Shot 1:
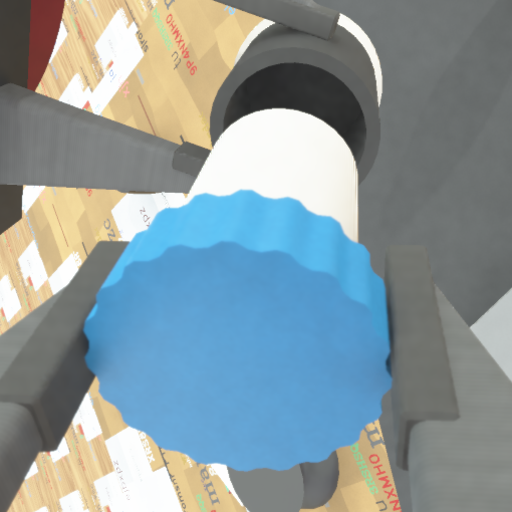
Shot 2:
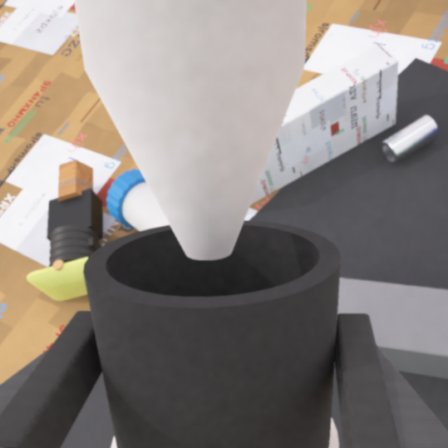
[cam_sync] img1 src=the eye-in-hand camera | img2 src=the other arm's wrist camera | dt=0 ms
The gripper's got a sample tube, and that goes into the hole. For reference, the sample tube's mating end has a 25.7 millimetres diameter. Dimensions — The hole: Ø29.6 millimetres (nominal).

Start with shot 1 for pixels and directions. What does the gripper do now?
It's lined up and straight, so guide it straight in.
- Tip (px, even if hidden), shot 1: (294, 132)
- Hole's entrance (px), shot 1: (294, 135)
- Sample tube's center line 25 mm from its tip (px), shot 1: (281, 186)
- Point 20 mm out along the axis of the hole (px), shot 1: (283, 176)
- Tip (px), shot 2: (208, 252)
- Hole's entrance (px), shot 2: (214, 253)
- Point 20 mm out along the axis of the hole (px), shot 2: (204, 99)
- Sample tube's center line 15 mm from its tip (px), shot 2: (201, 140)
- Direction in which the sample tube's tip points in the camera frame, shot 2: [0.01, 0.90, 0.43]
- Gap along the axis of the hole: 0.2 mm
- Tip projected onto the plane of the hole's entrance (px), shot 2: (209, 253)
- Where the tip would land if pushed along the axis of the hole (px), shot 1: (294, 131)
